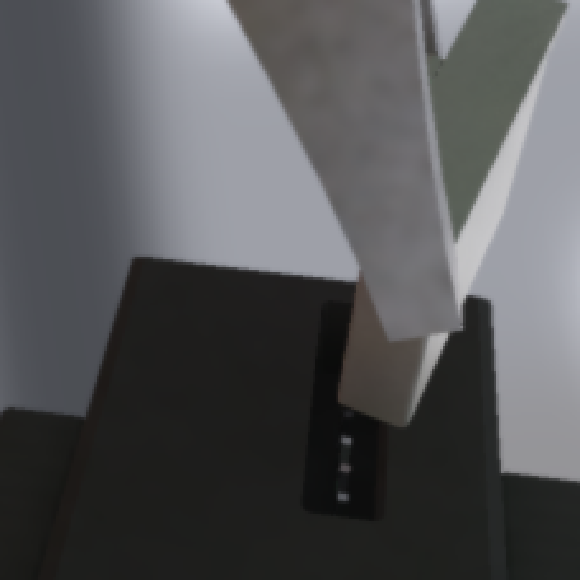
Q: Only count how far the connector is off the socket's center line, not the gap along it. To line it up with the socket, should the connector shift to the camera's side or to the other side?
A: the camera's side
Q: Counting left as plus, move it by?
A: 4.5 mm
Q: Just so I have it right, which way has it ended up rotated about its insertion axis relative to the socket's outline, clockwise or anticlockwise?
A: Clockwise
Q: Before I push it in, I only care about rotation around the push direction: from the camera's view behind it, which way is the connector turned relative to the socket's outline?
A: Clockwise
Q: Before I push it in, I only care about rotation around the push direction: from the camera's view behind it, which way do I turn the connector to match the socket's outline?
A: Counterclockwise
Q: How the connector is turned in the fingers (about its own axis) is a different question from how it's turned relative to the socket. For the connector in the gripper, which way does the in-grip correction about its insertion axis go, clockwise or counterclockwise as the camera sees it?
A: counterclockwise
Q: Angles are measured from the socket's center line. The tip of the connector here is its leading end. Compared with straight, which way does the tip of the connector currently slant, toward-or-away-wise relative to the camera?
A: Away from the camera
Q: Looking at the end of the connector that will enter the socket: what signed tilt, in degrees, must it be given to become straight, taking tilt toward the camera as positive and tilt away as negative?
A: 12.8°
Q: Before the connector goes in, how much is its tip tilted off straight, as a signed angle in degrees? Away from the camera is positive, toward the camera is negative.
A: +12.8°
